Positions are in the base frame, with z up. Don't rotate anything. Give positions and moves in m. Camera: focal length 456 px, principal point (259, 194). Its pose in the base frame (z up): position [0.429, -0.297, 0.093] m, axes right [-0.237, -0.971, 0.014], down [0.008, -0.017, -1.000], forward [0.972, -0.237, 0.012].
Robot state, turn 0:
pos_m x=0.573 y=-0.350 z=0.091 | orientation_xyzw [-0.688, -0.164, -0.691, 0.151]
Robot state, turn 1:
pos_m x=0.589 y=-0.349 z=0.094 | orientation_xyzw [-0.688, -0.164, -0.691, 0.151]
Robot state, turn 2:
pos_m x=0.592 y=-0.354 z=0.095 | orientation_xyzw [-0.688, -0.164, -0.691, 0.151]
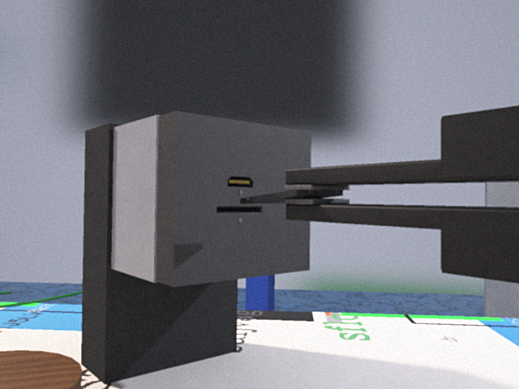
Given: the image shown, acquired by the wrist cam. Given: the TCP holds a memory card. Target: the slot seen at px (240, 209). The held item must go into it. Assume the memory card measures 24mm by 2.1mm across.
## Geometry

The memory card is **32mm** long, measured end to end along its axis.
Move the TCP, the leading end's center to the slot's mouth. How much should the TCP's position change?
x=0.018 y=0.006 z=-0.004

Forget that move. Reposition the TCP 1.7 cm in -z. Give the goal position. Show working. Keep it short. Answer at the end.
Now at x=0.592 y=-0.354 z=0.095
Move by x=0.000 y=0.000 z=-0.017
x: 0.592 + 0.000 = 0.592
y: -0.354 + 0.000 = -0.354
z: 0.095 - 0.017 = 0.078
Answer: x=0.592 y=-0.354 z=0.078
